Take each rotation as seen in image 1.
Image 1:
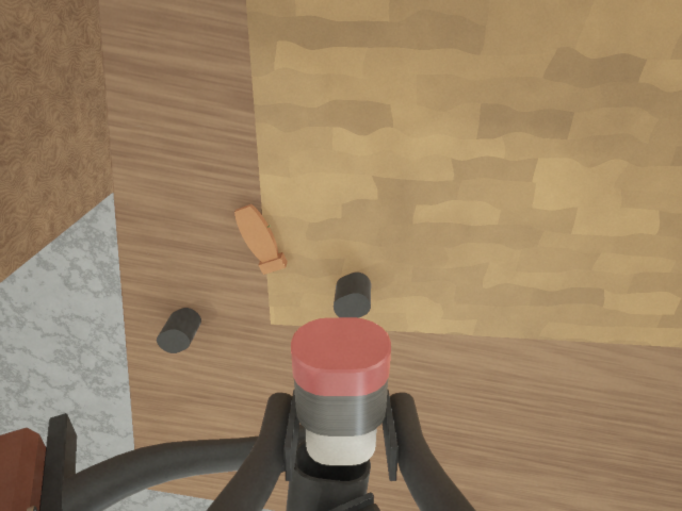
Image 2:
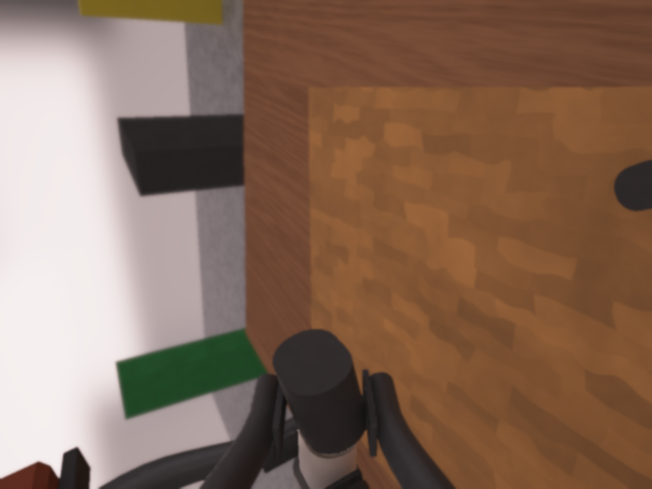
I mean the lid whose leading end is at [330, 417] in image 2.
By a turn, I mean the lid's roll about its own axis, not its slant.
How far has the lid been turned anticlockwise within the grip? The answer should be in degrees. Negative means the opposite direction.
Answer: -29
